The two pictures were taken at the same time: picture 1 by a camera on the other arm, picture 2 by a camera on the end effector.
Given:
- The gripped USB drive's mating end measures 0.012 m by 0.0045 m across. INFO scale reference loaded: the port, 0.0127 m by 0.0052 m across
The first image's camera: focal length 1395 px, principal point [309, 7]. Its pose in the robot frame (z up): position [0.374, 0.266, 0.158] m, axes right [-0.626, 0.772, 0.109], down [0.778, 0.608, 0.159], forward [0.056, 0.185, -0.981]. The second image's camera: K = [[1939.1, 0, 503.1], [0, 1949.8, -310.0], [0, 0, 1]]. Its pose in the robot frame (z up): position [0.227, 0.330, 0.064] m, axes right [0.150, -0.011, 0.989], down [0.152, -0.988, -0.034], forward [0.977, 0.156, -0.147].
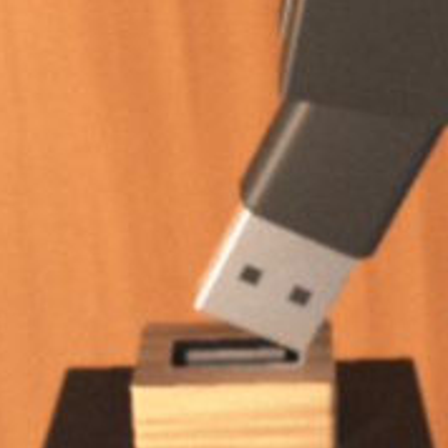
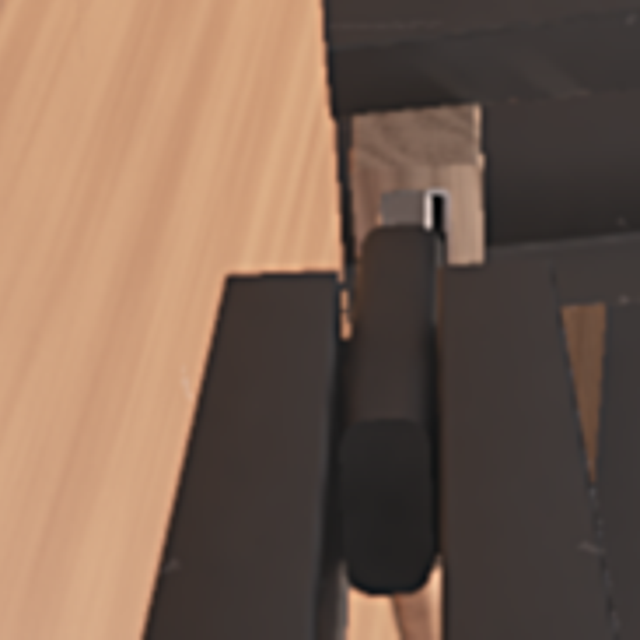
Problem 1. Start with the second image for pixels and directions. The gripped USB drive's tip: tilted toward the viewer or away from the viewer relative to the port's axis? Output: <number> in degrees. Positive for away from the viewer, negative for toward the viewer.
28

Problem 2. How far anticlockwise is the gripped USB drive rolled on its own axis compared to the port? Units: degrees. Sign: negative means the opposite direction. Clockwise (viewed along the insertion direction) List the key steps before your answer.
Across its tip, its midline runs from [383, 254] to [431, 252]
Matched to the port, that would run from [383, 254] to [431, 252]
So it's rolled about 0°
Final answer: 0

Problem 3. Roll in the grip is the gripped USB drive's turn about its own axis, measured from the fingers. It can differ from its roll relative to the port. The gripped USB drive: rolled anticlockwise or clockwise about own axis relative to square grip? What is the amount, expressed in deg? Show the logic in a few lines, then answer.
Across its tip, its midline runs from [383, 254] to [431, 252]
Square in the fingers, that would run from [383, 254] to [431, 252]
So it's rolled about 0°
Final answer: 0°

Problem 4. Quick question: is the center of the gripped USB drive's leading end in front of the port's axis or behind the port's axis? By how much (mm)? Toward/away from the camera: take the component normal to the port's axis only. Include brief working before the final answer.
The second image: tip at [407, 253], port at [419, 241]
The first image: tip at [250, 320], port at [235, 351]
Let g be the gap along the axis, d the offset away from the second image's camera, and s the offset to the right in the second image
s ≈ -1.1 mm
In the second image it looks 1.0 mm out along the axis: 0.74 g + 0.68 d = 1.0
In the first image it looks 1.6 mm across the axis (right is positive): -1.0 d - 0.09 s = 1.6
Solving: g = 2.7 mm, d = -1.5 mm
Final answer: 1.5 mm in front

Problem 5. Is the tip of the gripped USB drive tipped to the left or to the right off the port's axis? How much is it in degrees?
1° right
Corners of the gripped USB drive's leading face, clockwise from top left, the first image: [196, 286], [304, 332], [305, 355], [194, 309]
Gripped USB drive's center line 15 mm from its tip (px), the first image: [317, 197]
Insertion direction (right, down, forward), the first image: [0.02, 0.95, 0.30]
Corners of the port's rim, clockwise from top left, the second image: [388, 194], [445, 192], [449, 287], [395, 289]
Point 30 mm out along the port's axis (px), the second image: [419, 525]
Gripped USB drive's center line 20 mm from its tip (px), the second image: [400, 341]
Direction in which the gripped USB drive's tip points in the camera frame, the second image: [-0.02, -0.07, 1.00]
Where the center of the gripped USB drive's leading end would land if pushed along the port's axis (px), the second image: [407, 230]
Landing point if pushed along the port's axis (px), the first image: [251, 345]
